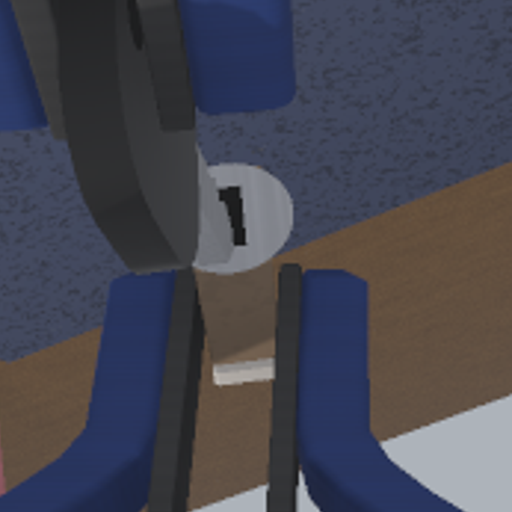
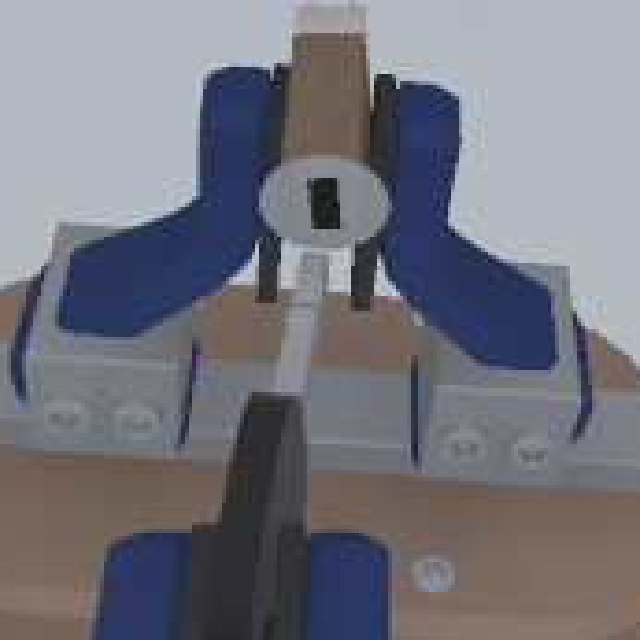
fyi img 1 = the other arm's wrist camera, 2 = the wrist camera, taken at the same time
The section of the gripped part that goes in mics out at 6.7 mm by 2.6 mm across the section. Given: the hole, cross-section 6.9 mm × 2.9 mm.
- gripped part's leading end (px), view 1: (219, 242)
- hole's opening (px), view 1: (228, 216)
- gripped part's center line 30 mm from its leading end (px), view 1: (139, 86)
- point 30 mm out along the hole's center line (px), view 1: (200, 6)
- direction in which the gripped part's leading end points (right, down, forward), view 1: [0.09, 0.51, 0.85]
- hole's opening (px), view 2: (324, 204)
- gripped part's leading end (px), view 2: (316, 258)
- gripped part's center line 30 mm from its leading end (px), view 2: (262, 543)
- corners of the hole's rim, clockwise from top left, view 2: (306, 178), (337, 177), (341, 229), (312, 229)
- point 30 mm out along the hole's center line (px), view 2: (309, 457)
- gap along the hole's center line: 3 mm
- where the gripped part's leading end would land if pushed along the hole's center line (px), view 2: (317, 237)
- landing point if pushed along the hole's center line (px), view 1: (221, 258)

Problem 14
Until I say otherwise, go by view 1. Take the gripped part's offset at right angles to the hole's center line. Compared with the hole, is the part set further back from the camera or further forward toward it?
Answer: Further forward

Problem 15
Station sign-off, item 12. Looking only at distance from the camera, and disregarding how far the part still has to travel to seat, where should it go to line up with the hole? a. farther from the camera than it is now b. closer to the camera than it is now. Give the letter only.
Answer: a

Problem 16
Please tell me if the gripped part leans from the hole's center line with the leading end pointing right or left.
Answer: right

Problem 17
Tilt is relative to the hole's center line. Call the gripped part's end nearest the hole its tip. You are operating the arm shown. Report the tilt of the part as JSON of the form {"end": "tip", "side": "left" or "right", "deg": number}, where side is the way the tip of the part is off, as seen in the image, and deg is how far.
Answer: {"end": "tip", "side": "right", "deg": 7.4}

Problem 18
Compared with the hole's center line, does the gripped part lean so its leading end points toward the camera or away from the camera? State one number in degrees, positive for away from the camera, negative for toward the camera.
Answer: 8.8

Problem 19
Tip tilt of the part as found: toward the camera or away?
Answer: As found, the tip is tilted 8.8° away from the camera.
